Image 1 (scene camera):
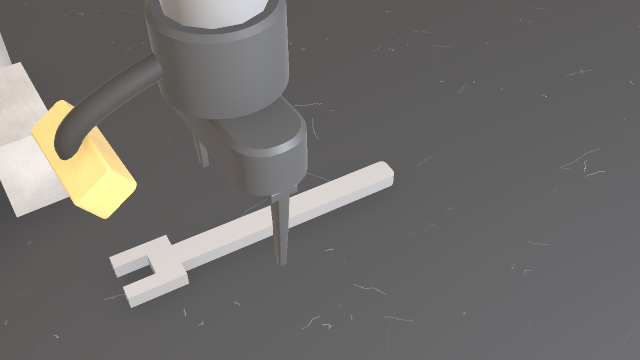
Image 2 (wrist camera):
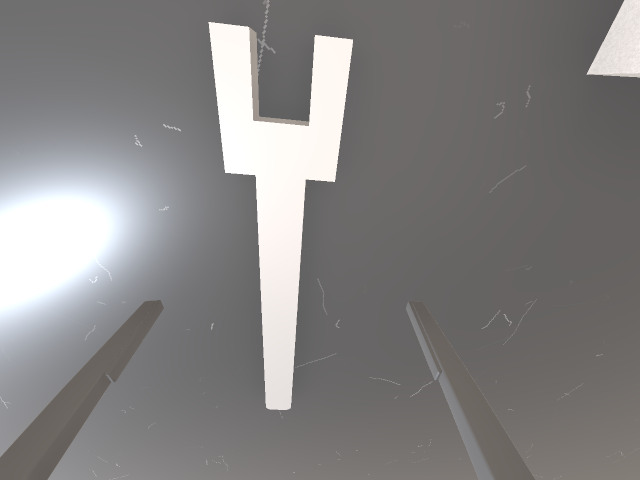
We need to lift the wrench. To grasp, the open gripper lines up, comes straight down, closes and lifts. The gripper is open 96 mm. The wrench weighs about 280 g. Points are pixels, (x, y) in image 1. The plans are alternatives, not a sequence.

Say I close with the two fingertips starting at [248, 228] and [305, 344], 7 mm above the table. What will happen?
A finger hits the wrench on the way in.

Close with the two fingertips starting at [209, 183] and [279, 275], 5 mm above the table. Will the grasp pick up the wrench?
Yes.

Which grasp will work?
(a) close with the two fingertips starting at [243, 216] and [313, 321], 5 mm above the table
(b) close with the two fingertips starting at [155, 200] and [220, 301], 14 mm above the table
(a)

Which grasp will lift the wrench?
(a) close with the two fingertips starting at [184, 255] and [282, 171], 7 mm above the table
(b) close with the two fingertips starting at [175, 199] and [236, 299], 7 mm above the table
(b)
